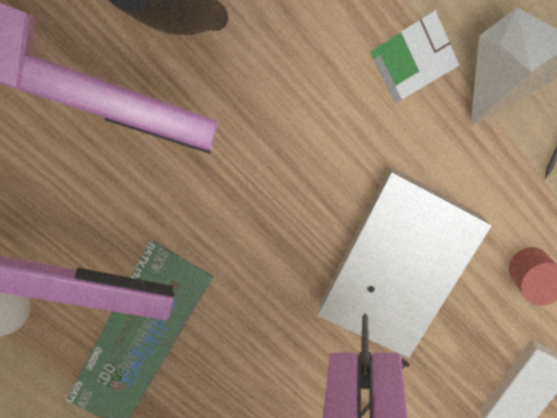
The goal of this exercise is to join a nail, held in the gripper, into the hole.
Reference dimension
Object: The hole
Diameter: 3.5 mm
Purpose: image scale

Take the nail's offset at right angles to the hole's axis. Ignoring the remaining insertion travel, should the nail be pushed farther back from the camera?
Yes.
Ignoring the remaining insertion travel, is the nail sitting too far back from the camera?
No.
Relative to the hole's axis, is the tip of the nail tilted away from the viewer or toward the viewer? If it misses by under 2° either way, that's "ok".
Toward
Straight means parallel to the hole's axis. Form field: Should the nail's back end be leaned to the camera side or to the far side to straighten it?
The back end should be leaned 3° to the camera side.
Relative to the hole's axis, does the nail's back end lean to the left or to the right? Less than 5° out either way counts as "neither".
neither
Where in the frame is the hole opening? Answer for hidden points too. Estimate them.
(370, 289)
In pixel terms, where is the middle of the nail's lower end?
(365, 312)
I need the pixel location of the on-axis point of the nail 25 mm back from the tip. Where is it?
(365, 343)
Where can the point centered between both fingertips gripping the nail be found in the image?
(365, 364)
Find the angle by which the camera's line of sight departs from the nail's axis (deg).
27
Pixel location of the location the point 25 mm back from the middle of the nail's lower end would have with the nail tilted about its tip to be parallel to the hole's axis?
(364, 339)
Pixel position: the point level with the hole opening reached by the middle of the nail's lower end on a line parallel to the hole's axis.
(365, 279)
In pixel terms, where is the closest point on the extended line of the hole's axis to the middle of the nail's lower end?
(370, 323)
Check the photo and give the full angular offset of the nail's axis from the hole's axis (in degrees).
3
